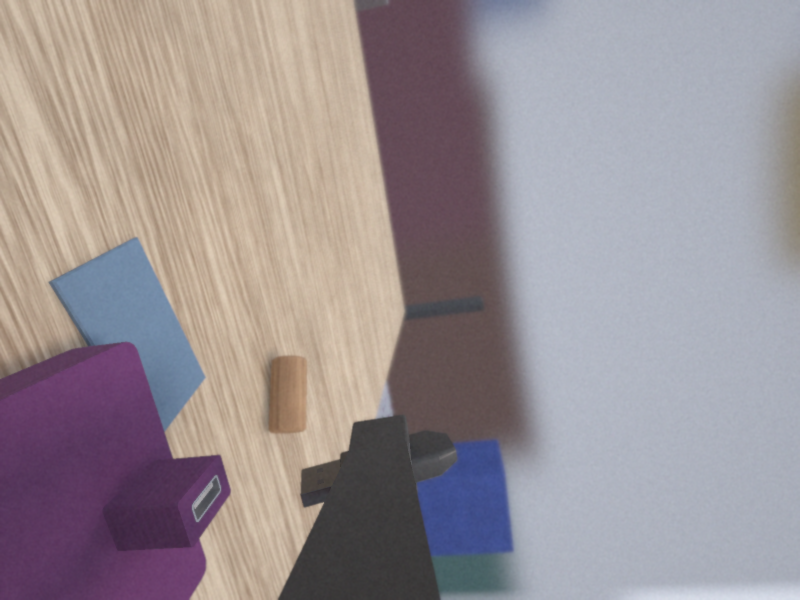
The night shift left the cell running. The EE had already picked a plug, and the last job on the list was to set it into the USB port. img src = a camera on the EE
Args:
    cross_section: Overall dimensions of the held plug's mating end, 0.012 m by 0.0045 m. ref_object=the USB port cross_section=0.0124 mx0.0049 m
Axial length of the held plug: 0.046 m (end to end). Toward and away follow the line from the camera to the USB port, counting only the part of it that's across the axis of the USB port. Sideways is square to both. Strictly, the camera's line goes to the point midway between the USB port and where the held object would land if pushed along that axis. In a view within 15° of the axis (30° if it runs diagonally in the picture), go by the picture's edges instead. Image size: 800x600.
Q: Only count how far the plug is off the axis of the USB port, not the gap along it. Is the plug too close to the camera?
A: No.

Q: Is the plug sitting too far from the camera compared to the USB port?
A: Yes

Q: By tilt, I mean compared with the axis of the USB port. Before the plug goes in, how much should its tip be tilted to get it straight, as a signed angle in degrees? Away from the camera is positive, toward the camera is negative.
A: +13.9°

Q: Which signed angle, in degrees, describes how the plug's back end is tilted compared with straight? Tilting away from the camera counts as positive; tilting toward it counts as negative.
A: +13.9°

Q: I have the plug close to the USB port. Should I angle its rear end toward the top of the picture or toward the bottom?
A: Bottom

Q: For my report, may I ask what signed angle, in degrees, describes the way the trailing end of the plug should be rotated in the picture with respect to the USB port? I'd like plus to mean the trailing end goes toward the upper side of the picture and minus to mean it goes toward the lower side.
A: -10.9°

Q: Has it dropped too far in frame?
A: No
